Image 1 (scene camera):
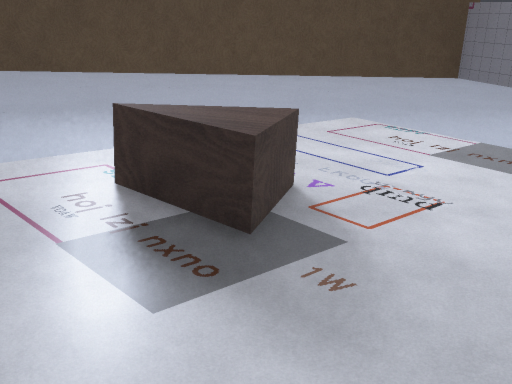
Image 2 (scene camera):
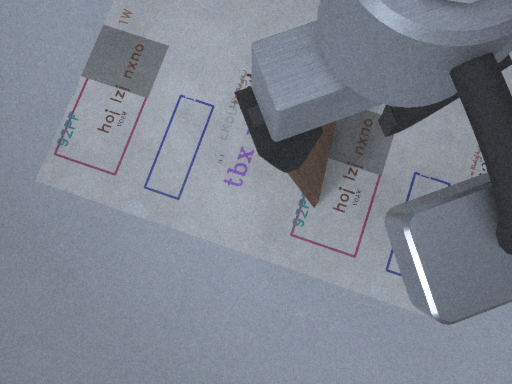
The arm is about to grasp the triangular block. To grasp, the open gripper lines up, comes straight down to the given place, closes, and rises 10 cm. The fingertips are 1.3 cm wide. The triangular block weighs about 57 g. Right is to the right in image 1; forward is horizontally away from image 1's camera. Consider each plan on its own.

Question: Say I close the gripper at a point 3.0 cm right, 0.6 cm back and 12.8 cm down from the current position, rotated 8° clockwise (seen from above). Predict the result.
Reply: It's held firmly, and lifts cleanly.

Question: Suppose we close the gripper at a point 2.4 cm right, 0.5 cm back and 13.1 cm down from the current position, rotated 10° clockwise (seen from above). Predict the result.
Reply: It's held firmly, and lifts cleanly.

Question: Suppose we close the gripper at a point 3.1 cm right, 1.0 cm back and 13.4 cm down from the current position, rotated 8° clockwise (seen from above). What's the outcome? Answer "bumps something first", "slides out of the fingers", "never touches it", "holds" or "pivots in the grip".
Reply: holds
